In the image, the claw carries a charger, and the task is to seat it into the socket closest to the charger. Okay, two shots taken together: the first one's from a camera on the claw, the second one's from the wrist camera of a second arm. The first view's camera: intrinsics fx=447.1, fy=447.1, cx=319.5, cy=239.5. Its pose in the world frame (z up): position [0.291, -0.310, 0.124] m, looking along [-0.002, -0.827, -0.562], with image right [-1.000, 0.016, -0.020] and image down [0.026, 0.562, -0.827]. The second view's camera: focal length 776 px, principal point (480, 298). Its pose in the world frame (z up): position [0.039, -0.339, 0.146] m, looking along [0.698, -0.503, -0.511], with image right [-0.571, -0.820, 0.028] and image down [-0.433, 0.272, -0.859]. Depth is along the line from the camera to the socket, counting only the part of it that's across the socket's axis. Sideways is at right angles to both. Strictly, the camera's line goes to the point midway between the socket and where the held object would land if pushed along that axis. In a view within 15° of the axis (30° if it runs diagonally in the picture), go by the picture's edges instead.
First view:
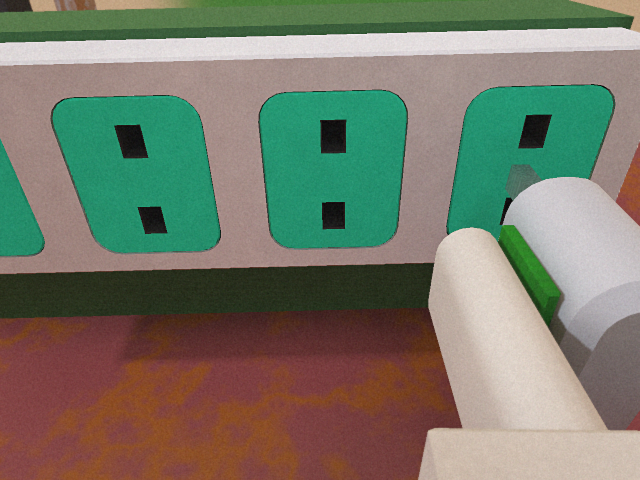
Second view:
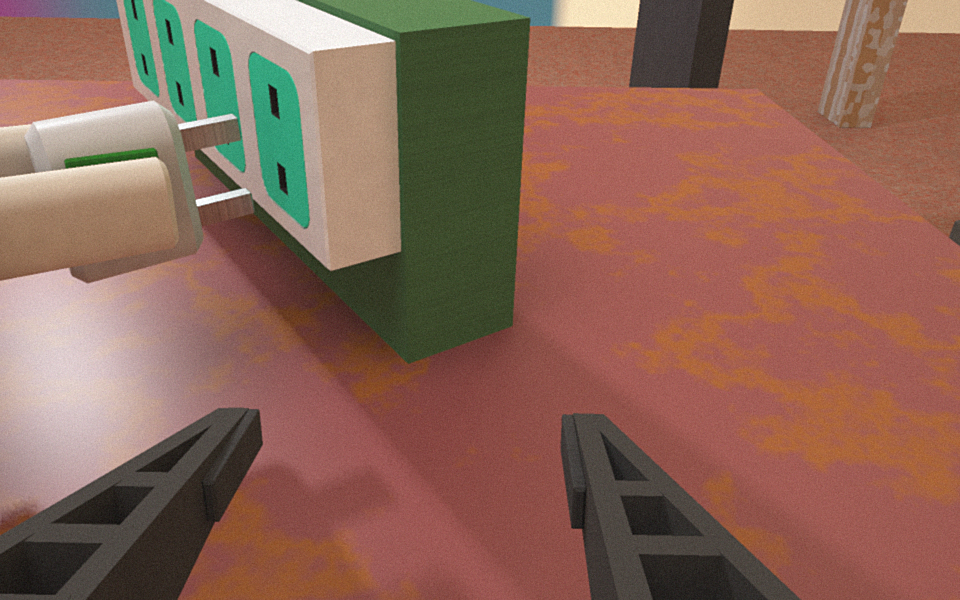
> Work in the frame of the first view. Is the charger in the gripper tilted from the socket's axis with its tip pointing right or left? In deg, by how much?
right, 2°

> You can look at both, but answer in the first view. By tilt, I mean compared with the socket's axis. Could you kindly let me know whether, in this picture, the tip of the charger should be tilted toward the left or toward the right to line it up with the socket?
The tip should be tilted toward the left.

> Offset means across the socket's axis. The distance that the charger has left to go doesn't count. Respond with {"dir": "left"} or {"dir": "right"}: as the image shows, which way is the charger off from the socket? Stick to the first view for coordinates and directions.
{"dir": "left"}

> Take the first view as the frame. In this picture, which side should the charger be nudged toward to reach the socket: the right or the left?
It should be nudged toward the right.

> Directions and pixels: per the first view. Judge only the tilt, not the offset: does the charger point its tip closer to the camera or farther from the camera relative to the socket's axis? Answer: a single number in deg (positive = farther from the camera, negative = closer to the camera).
-1

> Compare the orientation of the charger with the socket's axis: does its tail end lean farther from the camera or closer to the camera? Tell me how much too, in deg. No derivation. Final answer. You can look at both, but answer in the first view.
farther, 1°

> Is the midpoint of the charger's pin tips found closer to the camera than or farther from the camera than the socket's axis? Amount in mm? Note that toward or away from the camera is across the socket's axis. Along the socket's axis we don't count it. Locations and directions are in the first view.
farther, 1.2 mm

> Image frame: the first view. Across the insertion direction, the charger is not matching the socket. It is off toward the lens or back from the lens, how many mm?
Back from the lens, 1.2 mm.
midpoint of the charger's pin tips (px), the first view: (504, 215)
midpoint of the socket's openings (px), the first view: (523, 173)
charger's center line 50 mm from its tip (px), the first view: (610, 390)
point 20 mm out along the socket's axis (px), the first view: (560, 214)
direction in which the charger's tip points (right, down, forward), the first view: [0.00, -0.60, 0.80]
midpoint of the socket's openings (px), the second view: (278, 141)
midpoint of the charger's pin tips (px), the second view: (244, 164)
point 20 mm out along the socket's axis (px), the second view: (205, 154)
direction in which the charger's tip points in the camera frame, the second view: [0.83, -0.30, 0.47]
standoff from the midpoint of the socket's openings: 8.1 mm
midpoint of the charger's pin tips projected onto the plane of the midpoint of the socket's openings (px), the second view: (272, 159)
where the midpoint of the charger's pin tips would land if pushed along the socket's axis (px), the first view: (493, 199)

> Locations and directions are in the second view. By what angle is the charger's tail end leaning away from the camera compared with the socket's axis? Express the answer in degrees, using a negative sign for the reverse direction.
2

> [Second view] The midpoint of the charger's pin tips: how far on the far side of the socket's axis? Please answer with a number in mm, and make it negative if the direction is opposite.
8.4

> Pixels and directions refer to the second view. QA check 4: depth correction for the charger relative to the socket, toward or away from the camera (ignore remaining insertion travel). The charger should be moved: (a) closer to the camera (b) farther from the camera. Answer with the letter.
a
